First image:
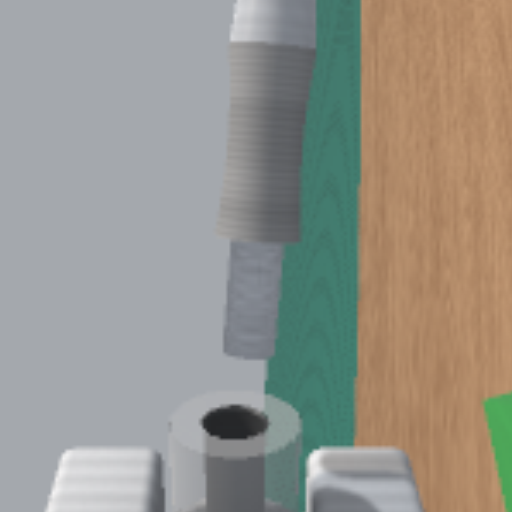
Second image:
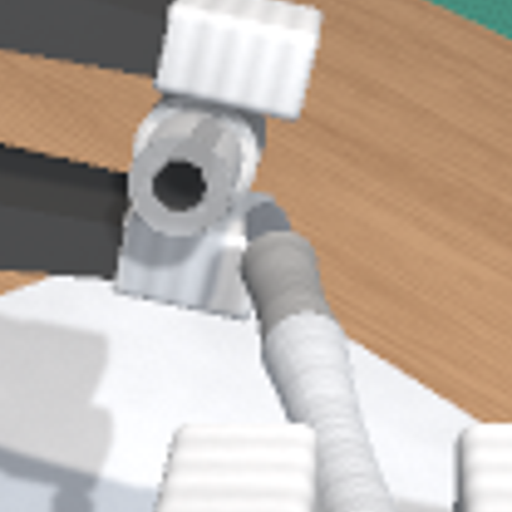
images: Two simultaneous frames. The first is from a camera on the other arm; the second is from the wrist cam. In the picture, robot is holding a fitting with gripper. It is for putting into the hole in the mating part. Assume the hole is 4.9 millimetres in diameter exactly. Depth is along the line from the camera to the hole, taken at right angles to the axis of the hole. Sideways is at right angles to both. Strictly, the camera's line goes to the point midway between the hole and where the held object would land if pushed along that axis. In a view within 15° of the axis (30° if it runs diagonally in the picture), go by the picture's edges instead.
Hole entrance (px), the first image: (235, 422)
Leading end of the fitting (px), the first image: (248, 353)
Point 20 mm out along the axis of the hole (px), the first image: (235, 174)
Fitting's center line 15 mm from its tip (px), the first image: (262, 178)
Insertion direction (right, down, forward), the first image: [0.00, 0.82, 0.58]
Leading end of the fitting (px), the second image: (264, 222)
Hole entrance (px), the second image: (179, 186)
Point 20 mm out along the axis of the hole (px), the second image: (146, 249)
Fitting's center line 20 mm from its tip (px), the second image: (294, 317)
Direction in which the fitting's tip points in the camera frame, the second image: [-0.22, -0.58, 0.79]
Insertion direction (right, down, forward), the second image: [-0.02, -0.48, 0.88]
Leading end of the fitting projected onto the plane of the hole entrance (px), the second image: (266, 217)
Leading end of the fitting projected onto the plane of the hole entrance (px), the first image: (248, 368)

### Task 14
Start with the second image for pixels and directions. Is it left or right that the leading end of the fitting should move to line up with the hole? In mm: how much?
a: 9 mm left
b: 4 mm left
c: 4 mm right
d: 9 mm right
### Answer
a

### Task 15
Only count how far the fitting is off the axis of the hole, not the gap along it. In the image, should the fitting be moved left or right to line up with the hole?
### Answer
Left

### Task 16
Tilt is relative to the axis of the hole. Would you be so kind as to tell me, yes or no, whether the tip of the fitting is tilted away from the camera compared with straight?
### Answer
No

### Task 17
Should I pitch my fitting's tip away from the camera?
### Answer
Yes.

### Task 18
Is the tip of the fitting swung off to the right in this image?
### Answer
No.

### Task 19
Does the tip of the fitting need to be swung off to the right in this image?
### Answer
Yes.

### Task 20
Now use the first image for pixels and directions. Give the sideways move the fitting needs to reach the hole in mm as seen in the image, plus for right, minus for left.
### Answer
-1 mm
